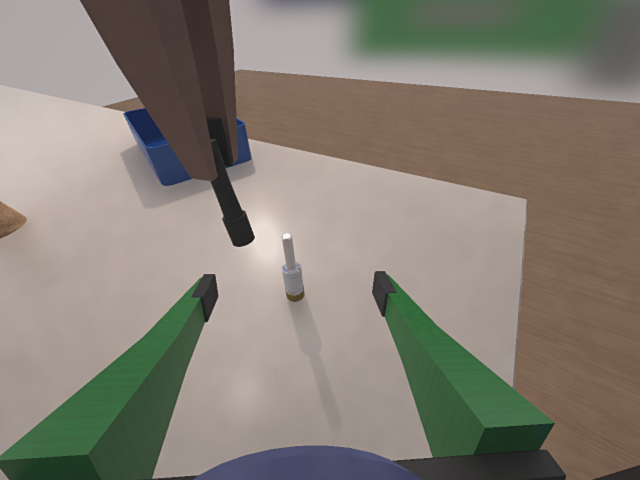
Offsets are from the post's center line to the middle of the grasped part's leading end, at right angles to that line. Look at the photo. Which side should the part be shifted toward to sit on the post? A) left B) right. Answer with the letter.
B

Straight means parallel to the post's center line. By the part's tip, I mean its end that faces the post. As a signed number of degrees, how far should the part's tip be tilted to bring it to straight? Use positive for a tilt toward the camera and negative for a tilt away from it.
-10.0°

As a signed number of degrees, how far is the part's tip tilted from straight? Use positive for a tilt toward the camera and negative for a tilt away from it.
+10.0°

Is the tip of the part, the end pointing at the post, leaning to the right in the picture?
Yes

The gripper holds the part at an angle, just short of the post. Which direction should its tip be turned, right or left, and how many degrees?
Left, 6.0 degrees

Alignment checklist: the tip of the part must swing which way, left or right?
left

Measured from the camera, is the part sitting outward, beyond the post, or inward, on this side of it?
Inward
